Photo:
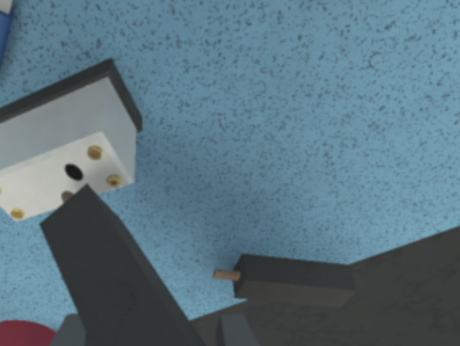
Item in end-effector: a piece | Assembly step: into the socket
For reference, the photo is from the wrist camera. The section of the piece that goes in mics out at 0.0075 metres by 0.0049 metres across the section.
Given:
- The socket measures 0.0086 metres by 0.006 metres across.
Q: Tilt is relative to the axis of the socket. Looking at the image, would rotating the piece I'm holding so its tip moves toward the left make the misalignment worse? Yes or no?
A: Yes

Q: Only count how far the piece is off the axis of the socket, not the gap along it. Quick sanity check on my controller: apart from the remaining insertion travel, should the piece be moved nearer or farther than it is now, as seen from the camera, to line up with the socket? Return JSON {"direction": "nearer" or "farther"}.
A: {"direction": "nearer"}

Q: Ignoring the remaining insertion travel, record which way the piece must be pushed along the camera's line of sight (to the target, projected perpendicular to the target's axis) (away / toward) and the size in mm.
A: Toward, 4.5 mm

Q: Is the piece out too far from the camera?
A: Yes

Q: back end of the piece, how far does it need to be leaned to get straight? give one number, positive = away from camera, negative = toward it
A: +17°
